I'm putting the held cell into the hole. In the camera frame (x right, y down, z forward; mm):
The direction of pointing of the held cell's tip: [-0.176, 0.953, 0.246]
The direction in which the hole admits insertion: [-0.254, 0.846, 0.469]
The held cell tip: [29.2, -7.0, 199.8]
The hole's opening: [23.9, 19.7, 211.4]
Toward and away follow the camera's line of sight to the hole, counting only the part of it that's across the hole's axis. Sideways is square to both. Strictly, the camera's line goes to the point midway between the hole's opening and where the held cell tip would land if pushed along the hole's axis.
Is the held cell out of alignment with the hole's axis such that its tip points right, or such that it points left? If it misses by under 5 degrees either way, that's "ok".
Right
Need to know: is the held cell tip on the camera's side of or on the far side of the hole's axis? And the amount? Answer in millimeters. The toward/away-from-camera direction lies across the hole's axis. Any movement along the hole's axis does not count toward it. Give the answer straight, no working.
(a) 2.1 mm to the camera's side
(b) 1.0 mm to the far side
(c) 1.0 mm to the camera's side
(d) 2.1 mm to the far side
d
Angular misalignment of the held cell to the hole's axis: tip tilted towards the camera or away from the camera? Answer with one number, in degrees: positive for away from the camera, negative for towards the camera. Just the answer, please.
-13
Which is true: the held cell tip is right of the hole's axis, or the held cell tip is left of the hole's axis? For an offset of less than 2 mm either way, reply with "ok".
Left
